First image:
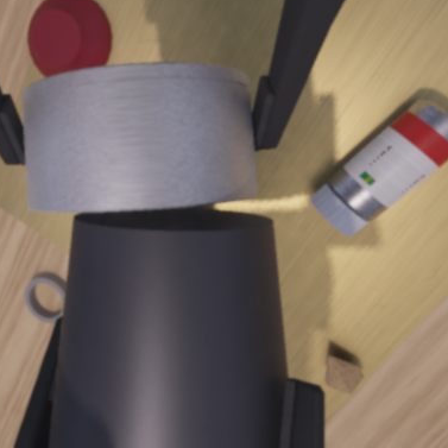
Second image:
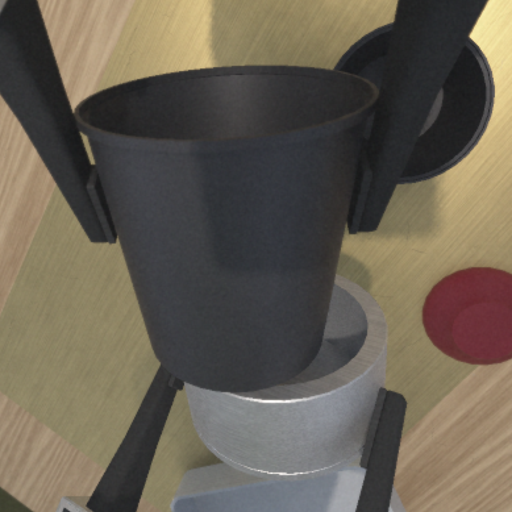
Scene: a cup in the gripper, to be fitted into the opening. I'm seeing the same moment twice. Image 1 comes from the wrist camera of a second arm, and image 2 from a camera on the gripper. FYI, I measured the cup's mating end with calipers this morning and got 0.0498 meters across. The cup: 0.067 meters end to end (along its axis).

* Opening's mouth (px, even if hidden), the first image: x=141, y=201
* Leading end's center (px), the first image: x=171, y=216
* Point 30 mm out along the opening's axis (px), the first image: x=148, y=307
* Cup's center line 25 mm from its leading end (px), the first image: x=170, y=314
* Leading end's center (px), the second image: x=235, y=326
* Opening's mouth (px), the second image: x=276, y=320
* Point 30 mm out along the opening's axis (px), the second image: x=269, y=233
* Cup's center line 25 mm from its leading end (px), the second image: x=231, y=253
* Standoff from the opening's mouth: 4 mm
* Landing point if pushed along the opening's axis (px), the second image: x=236, y=336
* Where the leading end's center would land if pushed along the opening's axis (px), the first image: x=170, y=202
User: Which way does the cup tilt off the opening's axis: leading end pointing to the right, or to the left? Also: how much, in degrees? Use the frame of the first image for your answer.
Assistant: Right, 4°
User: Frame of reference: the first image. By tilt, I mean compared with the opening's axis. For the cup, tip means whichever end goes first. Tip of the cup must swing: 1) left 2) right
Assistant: 1
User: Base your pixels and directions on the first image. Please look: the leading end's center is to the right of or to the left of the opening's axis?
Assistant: Right
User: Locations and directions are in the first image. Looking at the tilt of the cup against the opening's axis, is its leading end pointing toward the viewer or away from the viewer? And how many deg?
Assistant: Toward, 1°
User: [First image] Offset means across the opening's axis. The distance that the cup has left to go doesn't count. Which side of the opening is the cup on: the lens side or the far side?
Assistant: the lens side
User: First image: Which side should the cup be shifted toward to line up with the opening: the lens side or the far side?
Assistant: the far side
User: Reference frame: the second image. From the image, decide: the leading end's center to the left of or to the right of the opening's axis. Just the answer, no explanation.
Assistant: Left
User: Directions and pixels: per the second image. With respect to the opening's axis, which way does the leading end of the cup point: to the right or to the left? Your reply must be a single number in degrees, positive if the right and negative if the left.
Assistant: -4
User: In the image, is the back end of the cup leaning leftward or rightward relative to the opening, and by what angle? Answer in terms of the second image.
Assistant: Rightward, 4°
